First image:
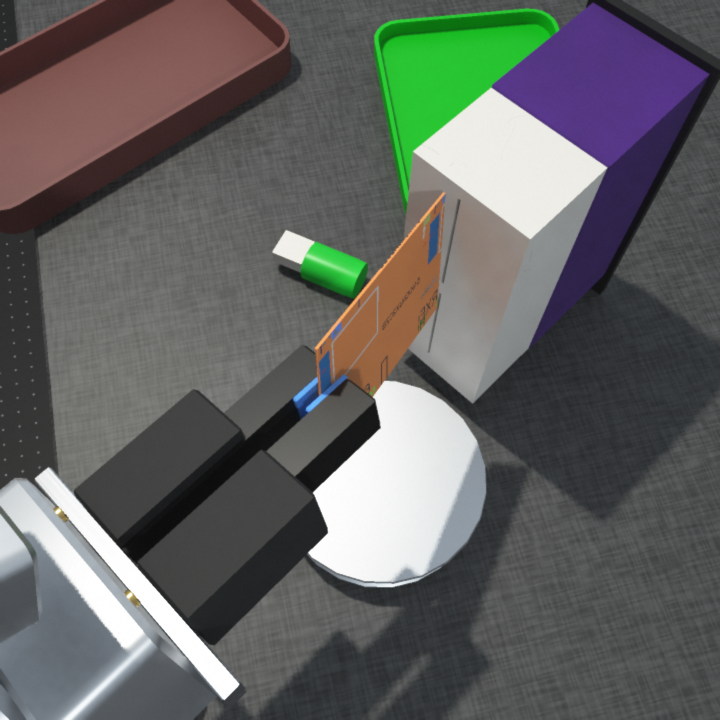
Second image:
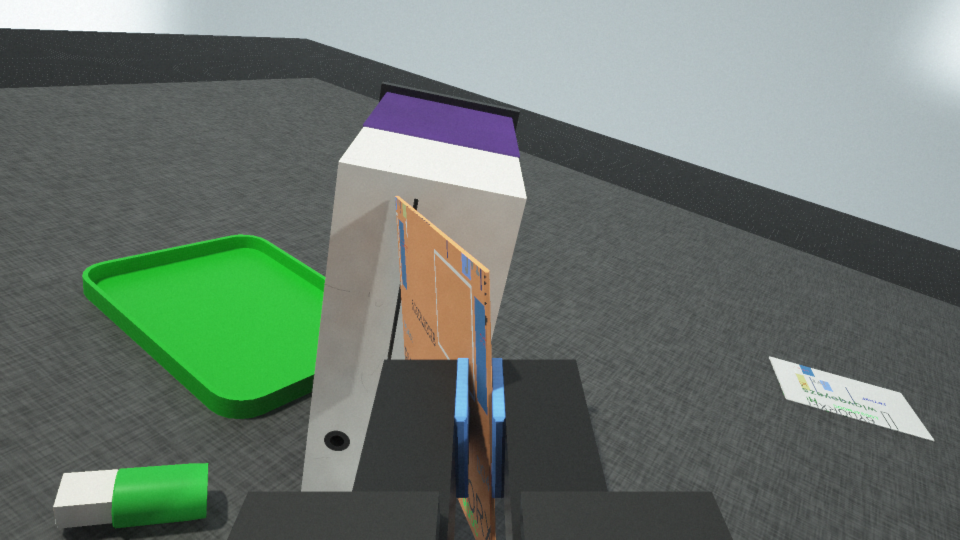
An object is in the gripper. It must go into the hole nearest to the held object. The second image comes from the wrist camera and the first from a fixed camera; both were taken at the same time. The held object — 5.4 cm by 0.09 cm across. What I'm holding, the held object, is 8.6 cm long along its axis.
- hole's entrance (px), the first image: [450, 244]
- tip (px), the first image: [440, 253]
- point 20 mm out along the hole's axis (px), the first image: [414, 276]
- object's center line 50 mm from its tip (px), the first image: [376, 337]
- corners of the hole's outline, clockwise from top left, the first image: [457, 200], [460, 202], [443, 282], [441, 281]
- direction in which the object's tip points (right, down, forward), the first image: [0.50, -0.65, 0.58]
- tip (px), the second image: [402, 290]
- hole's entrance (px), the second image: [401, 284]
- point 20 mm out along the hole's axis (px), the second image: [393, 318]
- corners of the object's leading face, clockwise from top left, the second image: [395, 201], [398, 200], [408, 373], [405, 374]
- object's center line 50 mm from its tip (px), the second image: [441, 353]
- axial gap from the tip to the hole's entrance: 6.5 mm
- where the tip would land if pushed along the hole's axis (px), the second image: [404, 280]
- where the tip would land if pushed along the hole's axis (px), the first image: [451, 243]
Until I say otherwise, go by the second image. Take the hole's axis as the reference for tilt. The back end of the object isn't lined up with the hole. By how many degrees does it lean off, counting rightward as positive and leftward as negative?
+12.7°
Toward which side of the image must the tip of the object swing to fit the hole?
Right
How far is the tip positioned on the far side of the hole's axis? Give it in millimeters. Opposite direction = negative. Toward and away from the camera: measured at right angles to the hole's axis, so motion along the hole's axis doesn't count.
-1.6
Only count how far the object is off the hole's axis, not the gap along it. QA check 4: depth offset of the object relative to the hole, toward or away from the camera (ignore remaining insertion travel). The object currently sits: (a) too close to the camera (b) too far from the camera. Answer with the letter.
a
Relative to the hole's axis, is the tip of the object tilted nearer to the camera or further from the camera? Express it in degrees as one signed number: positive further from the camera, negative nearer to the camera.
14.8
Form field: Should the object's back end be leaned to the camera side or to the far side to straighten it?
The back end should be leaned 14.8° to the far side.
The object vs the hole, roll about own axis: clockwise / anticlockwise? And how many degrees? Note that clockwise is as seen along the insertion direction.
anticlockwise, 11.6 deg
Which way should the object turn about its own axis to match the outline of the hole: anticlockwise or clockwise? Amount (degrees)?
clockwise, 11.6 deg
